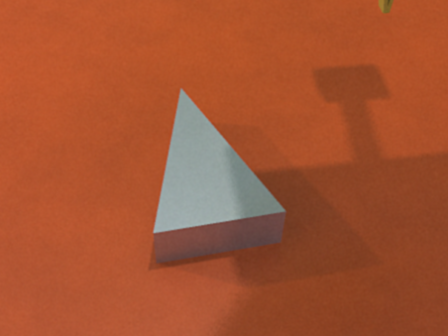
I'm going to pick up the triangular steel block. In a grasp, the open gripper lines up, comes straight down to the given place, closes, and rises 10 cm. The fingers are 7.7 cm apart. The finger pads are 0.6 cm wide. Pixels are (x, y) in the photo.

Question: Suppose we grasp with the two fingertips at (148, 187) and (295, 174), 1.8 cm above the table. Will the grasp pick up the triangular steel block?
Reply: Yes
